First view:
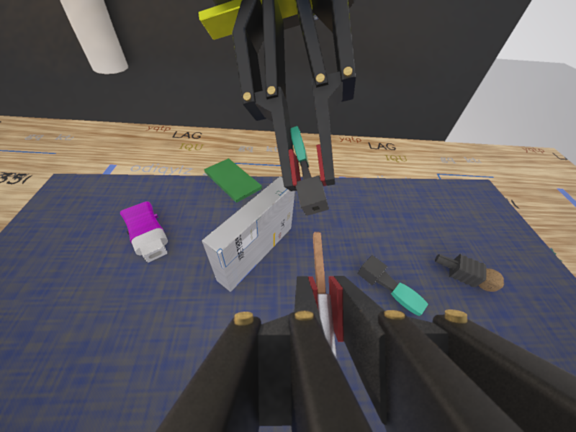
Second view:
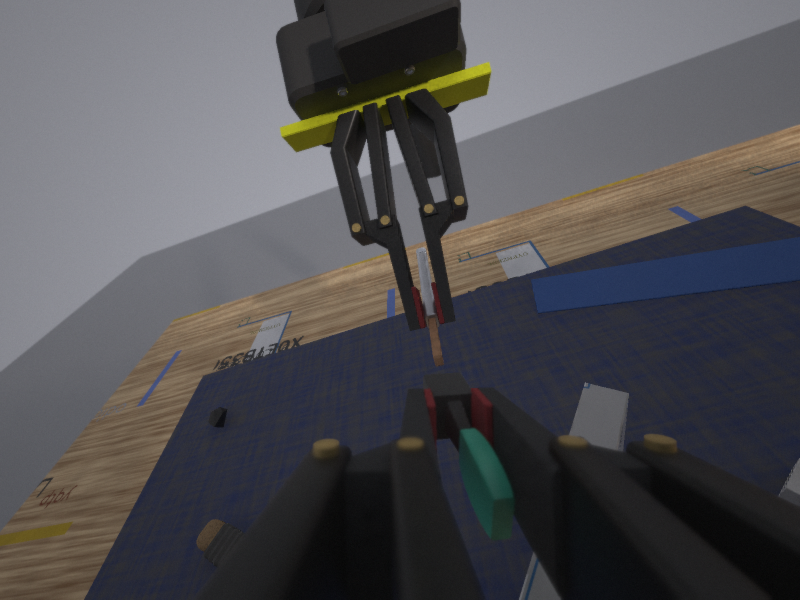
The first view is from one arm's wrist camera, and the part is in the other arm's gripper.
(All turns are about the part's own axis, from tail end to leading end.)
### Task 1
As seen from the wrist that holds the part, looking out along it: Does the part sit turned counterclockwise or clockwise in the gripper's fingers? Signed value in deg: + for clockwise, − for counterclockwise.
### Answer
1.2

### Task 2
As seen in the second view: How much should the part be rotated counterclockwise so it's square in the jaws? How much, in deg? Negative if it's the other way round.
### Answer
1.2
